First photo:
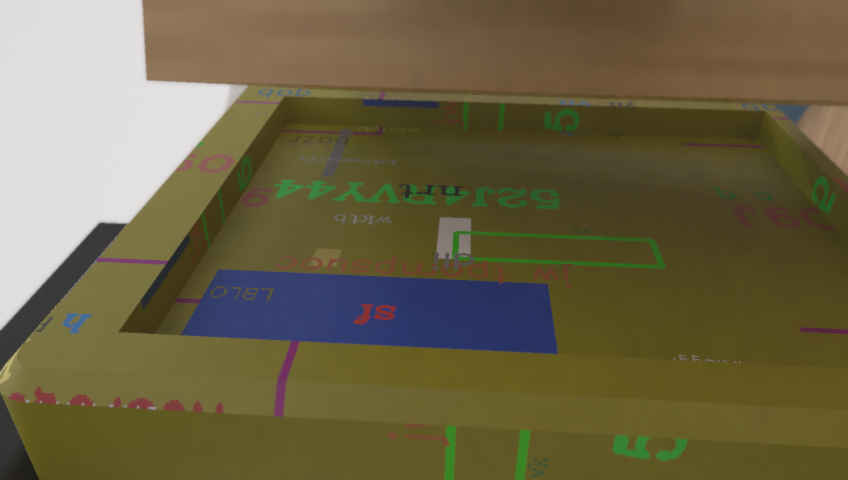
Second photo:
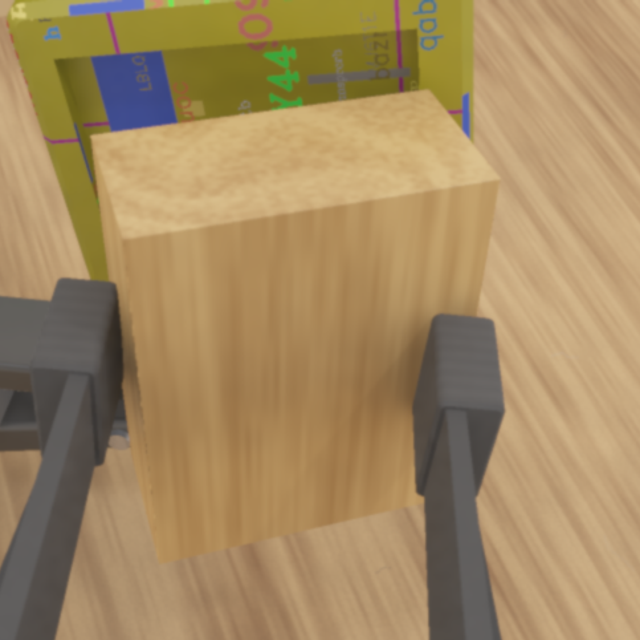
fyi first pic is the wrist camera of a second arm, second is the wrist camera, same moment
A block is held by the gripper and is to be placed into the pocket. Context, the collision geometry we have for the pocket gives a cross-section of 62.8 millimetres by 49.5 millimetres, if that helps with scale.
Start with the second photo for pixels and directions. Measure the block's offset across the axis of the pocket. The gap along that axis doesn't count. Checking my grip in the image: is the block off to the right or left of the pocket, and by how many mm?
Right, 1.3 mm
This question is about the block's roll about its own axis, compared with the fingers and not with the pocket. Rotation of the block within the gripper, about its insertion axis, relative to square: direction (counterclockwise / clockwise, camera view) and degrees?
counterclockwise, 4°
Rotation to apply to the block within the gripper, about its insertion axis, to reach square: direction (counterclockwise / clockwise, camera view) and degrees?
clockwise, 4°
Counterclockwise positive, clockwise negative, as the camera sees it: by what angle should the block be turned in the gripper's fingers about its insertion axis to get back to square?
-4°
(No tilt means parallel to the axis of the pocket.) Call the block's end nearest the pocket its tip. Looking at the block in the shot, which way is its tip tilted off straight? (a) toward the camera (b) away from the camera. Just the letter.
b
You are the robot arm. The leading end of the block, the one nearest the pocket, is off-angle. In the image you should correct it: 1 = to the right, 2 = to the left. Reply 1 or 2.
1
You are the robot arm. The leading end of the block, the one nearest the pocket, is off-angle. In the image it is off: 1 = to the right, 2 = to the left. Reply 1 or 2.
2
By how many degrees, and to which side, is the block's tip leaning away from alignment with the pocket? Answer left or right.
19 degrees, left
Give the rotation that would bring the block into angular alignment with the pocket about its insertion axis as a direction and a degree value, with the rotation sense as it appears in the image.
anticlockwise 8 deg
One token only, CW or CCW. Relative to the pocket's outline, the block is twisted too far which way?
CW
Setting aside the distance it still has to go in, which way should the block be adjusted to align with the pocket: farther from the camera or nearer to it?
Nearer
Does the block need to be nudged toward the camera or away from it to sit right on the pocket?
Toward it
